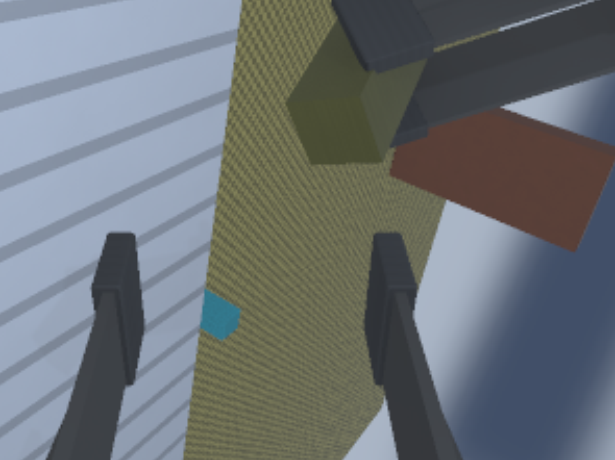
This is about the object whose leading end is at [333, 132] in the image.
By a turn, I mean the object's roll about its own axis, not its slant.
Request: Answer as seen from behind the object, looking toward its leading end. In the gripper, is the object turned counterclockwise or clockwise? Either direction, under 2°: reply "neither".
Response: Clockwise

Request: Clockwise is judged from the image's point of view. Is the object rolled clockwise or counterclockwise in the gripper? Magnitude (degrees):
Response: Counterclockwise, 19°

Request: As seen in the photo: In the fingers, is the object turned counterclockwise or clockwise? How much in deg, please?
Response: Counterclockwise, 19°

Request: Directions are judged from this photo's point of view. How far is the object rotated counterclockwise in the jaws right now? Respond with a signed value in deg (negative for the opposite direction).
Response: 19
